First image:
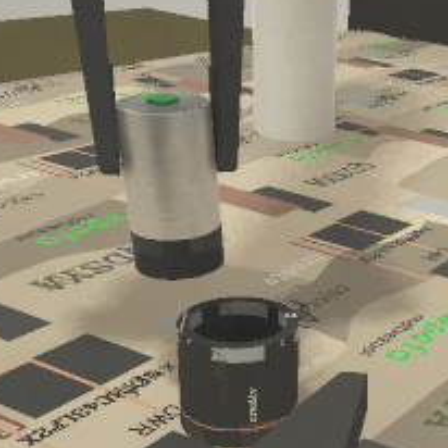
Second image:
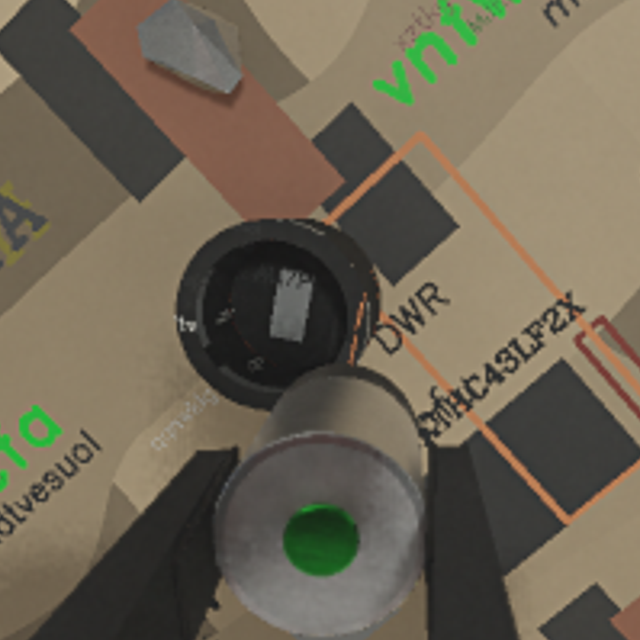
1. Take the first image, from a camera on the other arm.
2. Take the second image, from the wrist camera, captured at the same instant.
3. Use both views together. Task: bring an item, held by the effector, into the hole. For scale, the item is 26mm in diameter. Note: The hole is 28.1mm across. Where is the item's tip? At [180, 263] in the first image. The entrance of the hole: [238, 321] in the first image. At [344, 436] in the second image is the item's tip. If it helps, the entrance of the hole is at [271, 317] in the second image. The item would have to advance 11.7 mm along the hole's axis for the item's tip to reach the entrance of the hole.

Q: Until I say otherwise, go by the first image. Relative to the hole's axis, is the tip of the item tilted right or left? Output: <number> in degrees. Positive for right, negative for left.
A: 3
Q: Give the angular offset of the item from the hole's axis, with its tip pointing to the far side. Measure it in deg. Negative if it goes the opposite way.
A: 1
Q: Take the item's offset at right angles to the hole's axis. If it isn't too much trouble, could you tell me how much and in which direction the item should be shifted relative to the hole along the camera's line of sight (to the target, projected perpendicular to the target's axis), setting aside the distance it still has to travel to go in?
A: 18 mm toward the camera
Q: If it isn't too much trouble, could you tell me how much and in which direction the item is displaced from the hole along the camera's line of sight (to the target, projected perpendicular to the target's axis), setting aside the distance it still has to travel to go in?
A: 18 mm away from the camera
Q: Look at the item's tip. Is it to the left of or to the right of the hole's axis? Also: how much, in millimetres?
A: Left, 16 mm
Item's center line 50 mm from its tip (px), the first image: [162, 101]
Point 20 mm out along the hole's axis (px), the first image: [237, 259]
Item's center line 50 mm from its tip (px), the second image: [321, 538]
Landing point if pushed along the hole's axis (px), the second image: [351, 421]
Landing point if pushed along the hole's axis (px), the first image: [182, 297]
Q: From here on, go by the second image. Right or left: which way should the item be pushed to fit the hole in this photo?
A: It should be pushed to the left.
